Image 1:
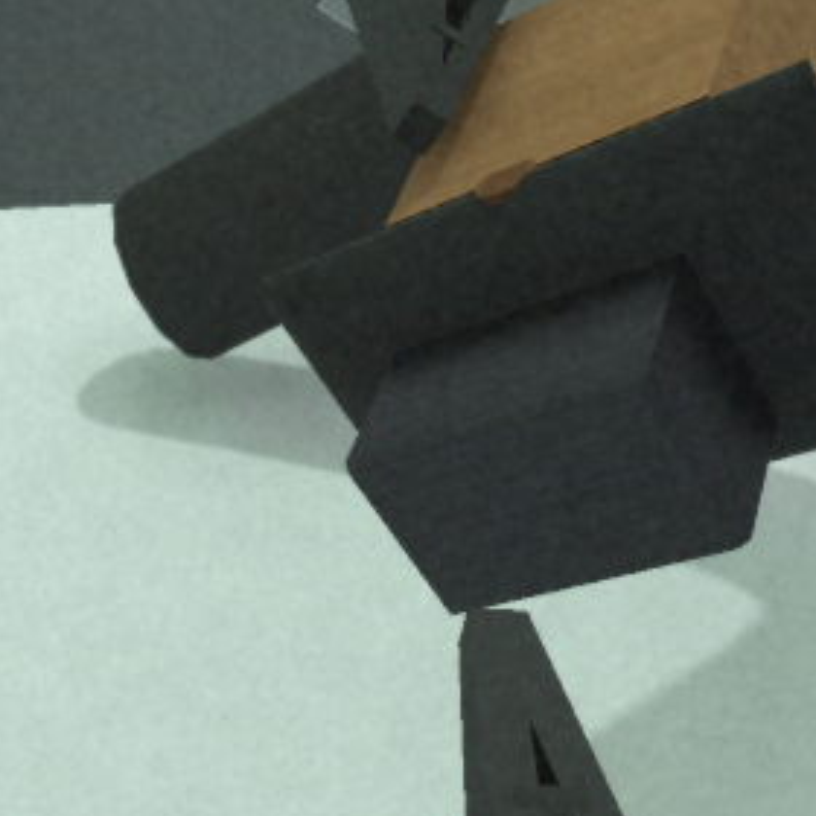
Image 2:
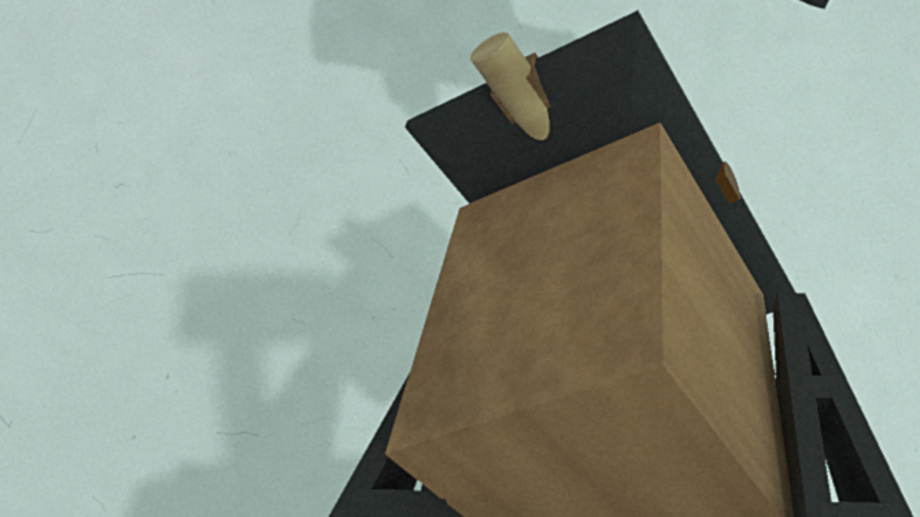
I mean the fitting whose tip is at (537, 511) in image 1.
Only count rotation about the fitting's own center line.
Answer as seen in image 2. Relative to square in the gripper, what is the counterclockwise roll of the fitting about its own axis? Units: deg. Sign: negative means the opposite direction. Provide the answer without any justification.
29
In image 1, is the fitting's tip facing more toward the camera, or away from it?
toward
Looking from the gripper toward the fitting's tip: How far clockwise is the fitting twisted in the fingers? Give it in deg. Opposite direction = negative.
-29
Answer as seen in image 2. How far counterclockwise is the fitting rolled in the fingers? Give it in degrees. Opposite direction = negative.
29
